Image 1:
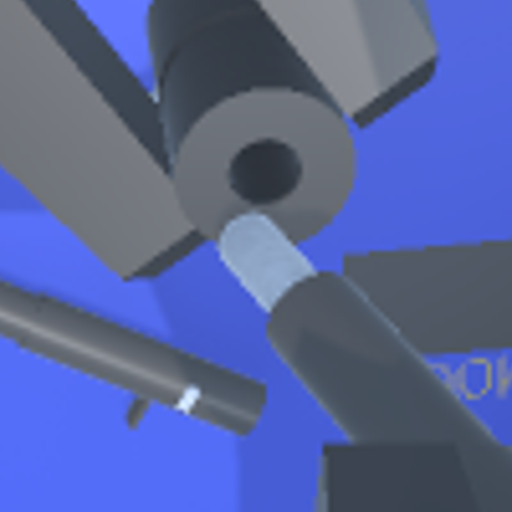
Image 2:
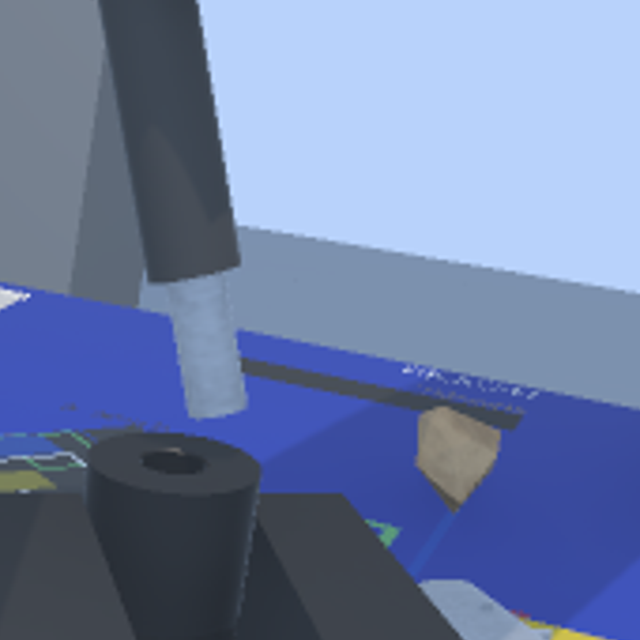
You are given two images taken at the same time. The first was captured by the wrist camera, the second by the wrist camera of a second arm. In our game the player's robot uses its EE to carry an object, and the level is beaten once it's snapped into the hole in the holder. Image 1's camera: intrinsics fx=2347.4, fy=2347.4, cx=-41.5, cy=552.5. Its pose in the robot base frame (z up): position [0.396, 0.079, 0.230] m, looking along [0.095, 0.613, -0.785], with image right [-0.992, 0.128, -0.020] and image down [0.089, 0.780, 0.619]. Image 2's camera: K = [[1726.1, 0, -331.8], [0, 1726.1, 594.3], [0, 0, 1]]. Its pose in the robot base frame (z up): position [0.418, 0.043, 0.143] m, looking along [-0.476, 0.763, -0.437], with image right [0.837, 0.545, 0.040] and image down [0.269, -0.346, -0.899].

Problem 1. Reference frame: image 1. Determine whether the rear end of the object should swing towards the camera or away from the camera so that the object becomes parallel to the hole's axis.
Towards

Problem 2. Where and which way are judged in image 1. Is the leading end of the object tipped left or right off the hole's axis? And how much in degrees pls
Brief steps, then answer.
Leading end at (245, 239)
20 mm back along its center line: (401, 417)
If it were straight, that would be at (286, 418)
The difference has a component of 113.7 px right
At about 18.64 px/mm, that's 113.7 / 18.64 = 6.1 mm
Its rear end leans asin(6.1 / 20) = 18° that way, so its leading end points left
Final answer: Left, 18°

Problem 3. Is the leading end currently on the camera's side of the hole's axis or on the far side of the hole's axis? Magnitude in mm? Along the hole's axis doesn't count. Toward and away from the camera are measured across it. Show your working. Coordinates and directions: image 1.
Image 1: leading end at (245, 239), hole at (265, 172)
Image 2: leading end at (218, 412), hole at (173, 461)
Let g be the gap along the axis, d the offset away from image 1's camera, and s the offset to the right in image 1
s ≈ -2.1 mm
In image 1 it looks 3.6 mm out along the axis: 0.47 g + 0.88 d + 0.01 s = 3.6
In image 2 it looks 3.6 mm out along the axis: 0.93 g + 0.35 d + 0.04 s = 3.6
Solving: g = 3.0 mm, d = 2.5 mm
Final answer: Far side, 2.5 mm

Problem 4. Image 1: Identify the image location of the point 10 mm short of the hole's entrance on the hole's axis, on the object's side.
(285, 252)

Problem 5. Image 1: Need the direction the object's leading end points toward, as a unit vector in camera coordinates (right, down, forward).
[-0.34, -0.59, 0.74]

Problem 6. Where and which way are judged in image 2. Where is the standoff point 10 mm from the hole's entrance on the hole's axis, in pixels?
(193, 315)

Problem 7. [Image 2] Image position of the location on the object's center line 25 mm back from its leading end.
(151, 26)

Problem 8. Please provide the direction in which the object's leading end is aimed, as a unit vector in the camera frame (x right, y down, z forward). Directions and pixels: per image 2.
[0.23, 0.95, 0.20]

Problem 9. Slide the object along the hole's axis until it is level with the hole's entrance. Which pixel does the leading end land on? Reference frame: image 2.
(212, 453)

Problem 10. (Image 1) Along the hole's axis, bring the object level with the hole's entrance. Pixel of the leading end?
(240, 215)

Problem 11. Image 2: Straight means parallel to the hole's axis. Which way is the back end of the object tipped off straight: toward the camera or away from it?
The back end is tipped away from the camera.

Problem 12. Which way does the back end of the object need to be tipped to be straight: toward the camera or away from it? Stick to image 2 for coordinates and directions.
The back end needs to be tipped toward the camera.
